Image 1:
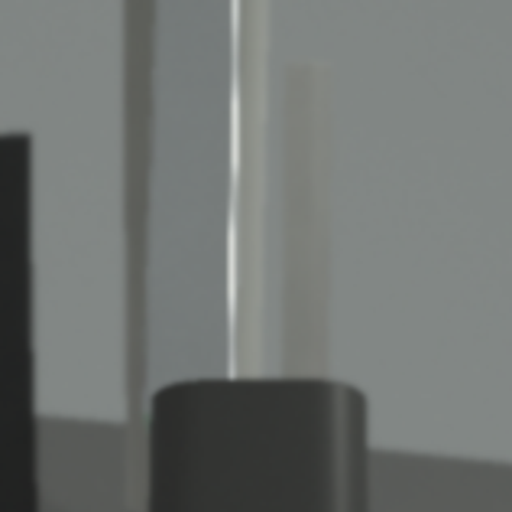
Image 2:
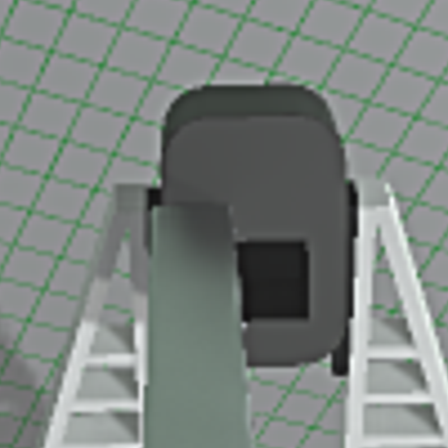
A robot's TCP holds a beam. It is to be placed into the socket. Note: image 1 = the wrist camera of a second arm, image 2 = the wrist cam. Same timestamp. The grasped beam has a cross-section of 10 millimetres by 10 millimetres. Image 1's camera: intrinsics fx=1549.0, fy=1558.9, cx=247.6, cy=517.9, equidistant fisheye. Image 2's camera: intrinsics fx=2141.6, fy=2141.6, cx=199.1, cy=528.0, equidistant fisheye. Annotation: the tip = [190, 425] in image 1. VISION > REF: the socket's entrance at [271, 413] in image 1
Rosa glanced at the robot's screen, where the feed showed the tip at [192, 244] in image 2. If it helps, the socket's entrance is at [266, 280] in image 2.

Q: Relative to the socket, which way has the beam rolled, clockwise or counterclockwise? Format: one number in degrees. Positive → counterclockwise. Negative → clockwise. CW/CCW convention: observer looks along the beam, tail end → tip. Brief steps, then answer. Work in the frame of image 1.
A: Across its tip, its midline runs from [145, 425] to [235, 425]
Matched to the socket, that would run from [145, 425] to [235, 425]
So it's rolled about 0°
=> 0
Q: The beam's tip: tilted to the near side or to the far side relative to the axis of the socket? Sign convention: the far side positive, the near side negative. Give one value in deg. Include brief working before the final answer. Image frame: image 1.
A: Tip at [190, 425]
50 mm back along its center line: [198, 31]
If it were straight, that would be at [196, 41]
The difference has a component of 10.3 px to the near side
At about 4.38 px/mm, that's 10.3 / 4.38 = 2.4 mm
Its tail end leans asin(2.4 / 50) = 3° that way, so its tip points to the far side
=> 3
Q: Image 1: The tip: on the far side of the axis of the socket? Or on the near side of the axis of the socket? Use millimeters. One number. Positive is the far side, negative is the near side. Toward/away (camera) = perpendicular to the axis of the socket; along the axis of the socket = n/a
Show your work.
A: Image 1: tip at [190, 425], socket at [271, 413]
Image 2: tip at [192, 244], socket at [266, 280]
Let g be the gap along the axis, d the offset away from image 1's camera, and s the offset to the right in image 1
s ≈ -8.9 mm
In image 1 it looks -1.2 mm out along the axis: 0.95 g - 0.33 d - 0.01 s = -1.2
In image 2 it looks -5.6 mm out along the axis: 0.26 g - 0.96 d + 0.08 s = -5.6
Solving: g = 0.5 mm, d = 5.2 mm
=> 5.2
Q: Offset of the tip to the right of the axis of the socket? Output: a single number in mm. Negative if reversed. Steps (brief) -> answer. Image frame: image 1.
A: Tip at [190, 425], socket at [271, 413]
Gap along the axis ≈ 0.4 mm
Pushed straight in, it lands at [190, 428]
Its miss has a component of 81.2 px left
Scale that way ≈ 9.12 px/mm
Offset = 81.2 / 9.12 = 8.9 mm
=> -8.9
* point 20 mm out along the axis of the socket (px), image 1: [270, 245]
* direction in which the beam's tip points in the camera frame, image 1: [-0.01, 0.98, -0.22]
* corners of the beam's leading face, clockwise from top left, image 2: [150, 206], [232, 204], [234, 282], [153, 284]
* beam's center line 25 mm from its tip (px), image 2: [194, 309]
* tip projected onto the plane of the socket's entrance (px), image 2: [192, 243]
